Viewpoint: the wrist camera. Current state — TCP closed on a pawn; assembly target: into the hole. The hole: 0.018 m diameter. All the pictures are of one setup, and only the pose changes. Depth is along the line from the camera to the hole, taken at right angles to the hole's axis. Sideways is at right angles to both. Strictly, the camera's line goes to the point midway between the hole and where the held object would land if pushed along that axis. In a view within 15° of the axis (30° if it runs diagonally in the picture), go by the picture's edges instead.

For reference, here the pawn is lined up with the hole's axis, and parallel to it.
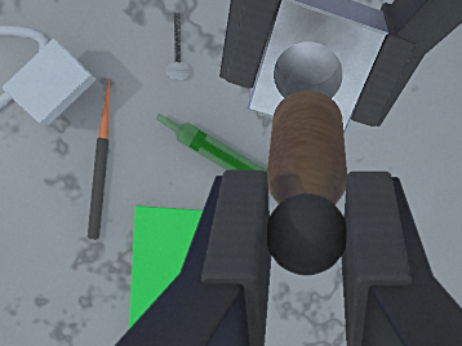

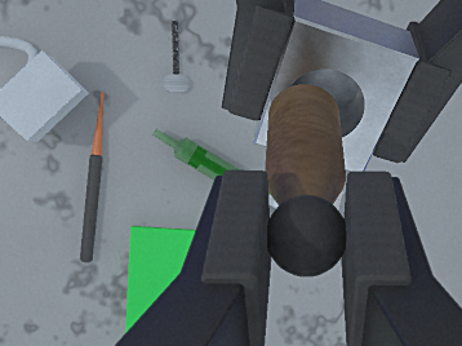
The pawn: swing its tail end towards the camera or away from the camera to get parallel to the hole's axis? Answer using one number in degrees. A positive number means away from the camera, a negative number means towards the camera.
-3
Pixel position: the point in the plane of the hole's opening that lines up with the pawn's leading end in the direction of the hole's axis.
(303, 114)

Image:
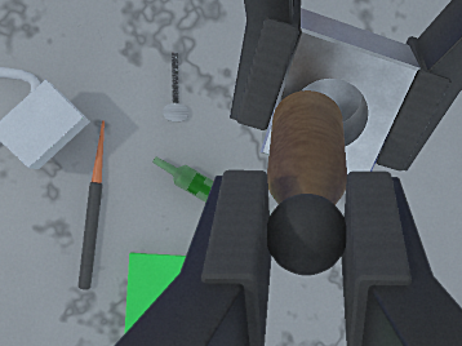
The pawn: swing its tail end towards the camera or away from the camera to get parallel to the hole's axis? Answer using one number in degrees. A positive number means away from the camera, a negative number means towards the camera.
-4
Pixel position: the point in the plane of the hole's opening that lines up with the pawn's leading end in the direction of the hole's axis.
(307, 115)

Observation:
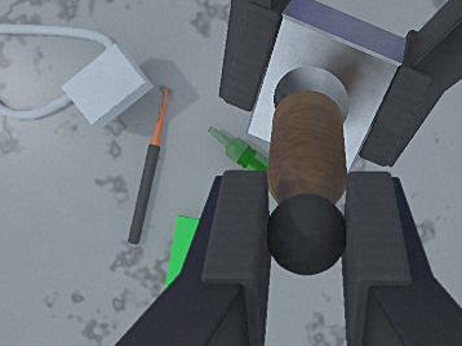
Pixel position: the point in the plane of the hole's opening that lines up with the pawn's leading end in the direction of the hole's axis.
(312, 110)

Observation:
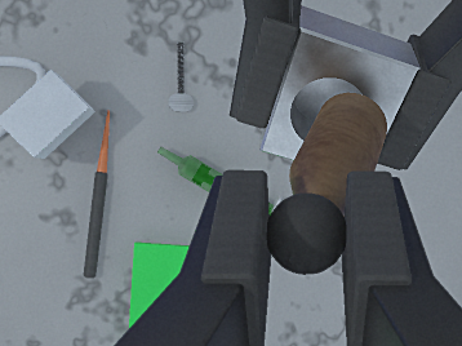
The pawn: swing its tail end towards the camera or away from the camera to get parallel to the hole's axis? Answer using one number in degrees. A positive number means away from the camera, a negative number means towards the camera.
-1
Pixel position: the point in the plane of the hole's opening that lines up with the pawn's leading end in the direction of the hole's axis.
(351, 115)

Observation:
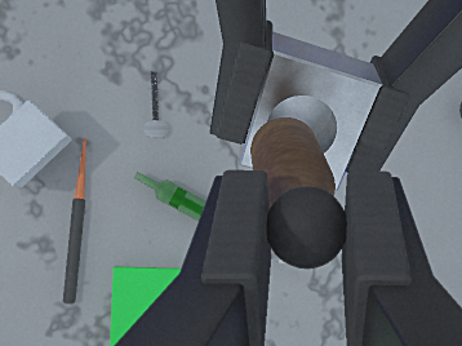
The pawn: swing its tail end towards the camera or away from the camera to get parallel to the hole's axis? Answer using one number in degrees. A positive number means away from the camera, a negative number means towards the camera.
7
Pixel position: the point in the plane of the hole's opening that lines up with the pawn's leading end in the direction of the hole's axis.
(283, 128)

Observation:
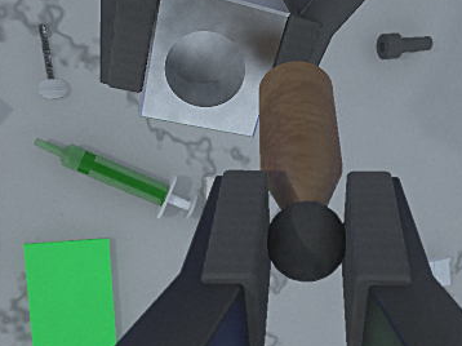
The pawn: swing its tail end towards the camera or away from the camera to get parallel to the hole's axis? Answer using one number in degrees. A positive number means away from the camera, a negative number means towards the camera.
-14
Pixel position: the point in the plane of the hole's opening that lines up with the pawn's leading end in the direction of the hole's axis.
(285, 66)

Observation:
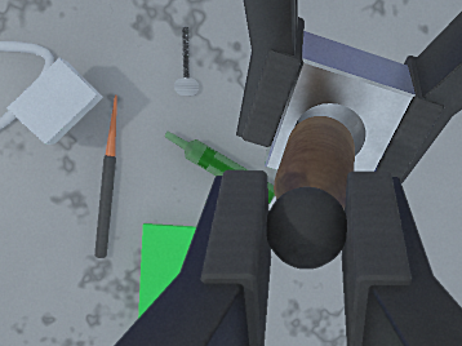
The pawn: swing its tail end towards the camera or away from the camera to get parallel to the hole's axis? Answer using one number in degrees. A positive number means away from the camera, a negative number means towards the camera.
13
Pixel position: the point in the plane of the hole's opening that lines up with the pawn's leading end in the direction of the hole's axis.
(320, 129)
